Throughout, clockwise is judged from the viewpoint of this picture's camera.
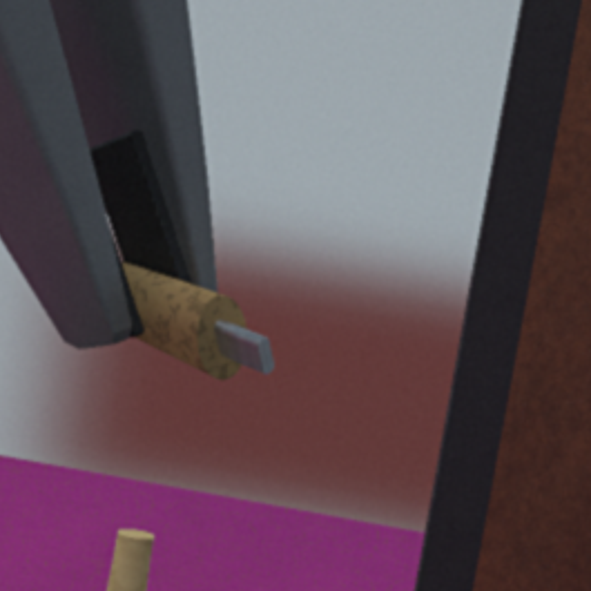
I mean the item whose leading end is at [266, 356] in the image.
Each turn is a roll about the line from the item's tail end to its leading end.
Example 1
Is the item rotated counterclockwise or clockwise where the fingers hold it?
counterclockwise
